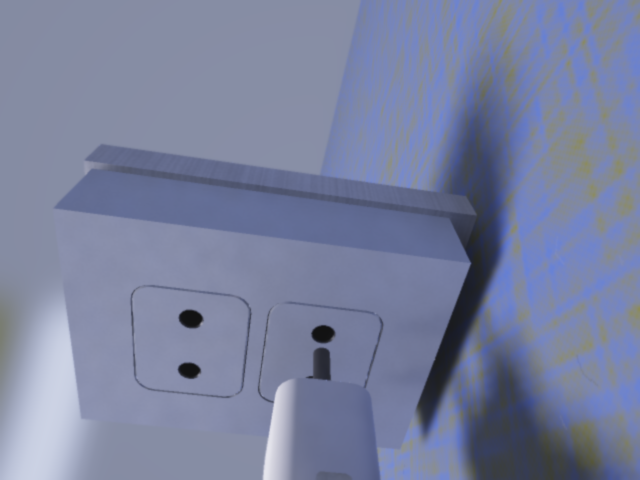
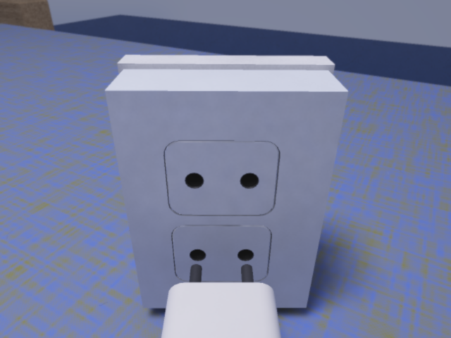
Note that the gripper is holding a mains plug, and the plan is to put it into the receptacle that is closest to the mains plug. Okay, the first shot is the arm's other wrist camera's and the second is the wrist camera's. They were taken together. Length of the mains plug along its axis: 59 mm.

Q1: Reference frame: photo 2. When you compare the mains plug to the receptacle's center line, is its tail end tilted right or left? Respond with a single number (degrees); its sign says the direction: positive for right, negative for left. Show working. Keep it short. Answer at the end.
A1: Tip at (221, 267)
20 mm back along its center line: (221, 312)
If it were straight, that would be at (221, 313)
The difference has a component of 0.0 px left
At about 3.03 px/mm, that's 0.0 / 3.03 = 0.0 mm
Its tail end leans asin(0.0 / 20) = 0° that way
So: 0
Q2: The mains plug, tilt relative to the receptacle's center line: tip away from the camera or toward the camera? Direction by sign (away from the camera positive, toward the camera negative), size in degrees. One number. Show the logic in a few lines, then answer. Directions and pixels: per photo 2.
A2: Tip at (221, 267)
20 mm back along its center line: (221, 312)
If it were straight, that would be at (221, 313)
The difference has a component of 0.1 px toward the camera
At about 1.95 px/mm, that's 0.1 / 1.95 = 0.1 mm
Its tail end leans asin(0.1 / 20) = 0° that way
So: 0
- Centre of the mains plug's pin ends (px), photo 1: (316, 378)
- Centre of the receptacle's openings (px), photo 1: (317, 359)
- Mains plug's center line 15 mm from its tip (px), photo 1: (315, 425)
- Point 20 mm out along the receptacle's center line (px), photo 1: (318, 419)
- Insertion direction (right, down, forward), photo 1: [-0.01, -0.52, 0.86]
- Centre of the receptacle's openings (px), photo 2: (221, 255)
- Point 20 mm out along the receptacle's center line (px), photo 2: (221, 297)
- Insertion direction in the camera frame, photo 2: [-0.01, -0.52, 0.86]
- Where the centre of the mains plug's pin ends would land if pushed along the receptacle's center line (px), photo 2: (221, 254)
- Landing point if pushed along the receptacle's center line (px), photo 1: (316, 359)
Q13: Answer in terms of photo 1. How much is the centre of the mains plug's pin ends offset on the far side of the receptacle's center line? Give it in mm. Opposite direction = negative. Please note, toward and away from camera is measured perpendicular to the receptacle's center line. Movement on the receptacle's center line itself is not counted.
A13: 0.0
